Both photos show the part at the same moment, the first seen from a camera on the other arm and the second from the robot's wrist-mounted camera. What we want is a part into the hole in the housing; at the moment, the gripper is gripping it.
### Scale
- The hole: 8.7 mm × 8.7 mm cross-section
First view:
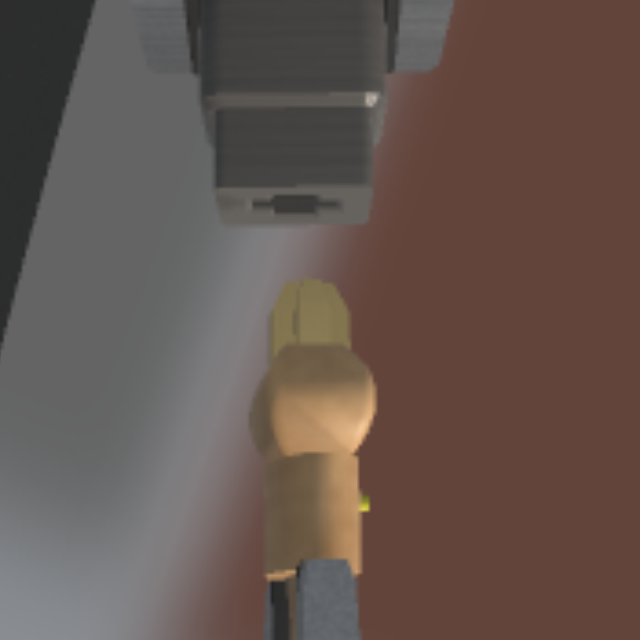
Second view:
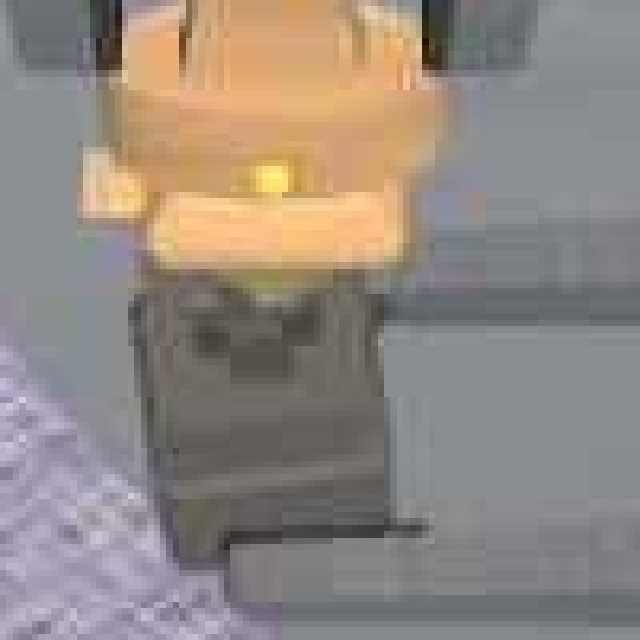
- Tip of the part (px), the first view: x=308, y=284
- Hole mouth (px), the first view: x=294, y=206
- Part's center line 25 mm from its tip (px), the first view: x=311, y=540
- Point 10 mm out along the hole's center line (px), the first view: x=295, y=305
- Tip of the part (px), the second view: x=274, y=279
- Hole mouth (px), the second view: x=254, y=321
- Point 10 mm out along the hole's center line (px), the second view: x=247, y=254
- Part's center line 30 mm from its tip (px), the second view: x=272, y=36
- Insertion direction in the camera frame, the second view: [0.00, 0.45, 0.89]
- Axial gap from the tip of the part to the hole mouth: 8.2 mm
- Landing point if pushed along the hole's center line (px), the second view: x=278, y=334
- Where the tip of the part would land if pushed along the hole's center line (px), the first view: x=307, y=202

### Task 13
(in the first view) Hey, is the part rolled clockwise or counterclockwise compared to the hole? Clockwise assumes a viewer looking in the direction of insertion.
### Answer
Clockwise

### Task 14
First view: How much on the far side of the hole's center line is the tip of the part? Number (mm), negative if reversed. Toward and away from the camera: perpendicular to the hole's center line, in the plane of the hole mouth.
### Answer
-1.6

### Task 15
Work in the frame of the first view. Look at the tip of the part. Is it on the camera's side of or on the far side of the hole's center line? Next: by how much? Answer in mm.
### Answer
Camera's side, 1.6 mm

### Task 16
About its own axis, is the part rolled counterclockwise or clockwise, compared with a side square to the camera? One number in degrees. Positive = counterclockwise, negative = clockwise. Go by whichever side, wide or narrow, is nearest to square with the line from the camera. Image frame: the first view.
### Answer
-8
